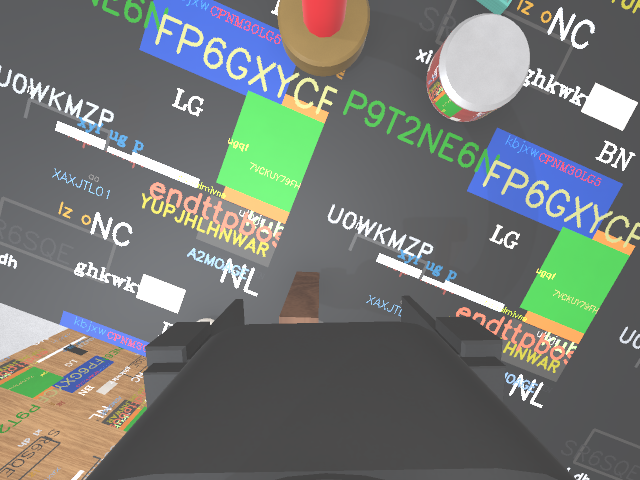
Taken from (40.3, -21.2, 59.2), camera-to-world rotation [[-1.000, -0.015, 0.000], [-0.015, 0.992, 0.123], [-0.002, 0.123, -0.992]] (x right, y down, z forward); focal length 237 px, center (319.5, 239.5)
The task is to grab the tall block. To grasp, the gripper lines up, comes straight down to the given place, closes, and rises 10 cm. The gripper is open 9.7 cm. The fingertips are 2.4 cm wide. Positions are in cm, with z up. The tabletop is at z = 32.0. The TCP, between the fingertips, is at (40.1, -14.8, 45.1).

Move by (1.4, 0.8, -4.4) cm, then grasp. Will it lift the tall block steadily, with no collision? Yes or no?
Yes

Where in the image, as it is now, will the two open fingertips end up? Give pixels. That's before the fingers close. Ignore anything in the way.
(245, 301) and (364, 298)

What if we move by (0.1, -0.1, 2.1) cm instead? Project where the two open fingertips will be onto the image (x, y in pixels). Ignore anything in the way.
(231, 332) and (412, 328)

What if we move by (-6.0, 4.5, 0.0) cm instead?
(339, 384) and (489, 381)

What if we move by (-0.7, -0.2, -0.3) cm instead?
(256, 312) and (409, 309)
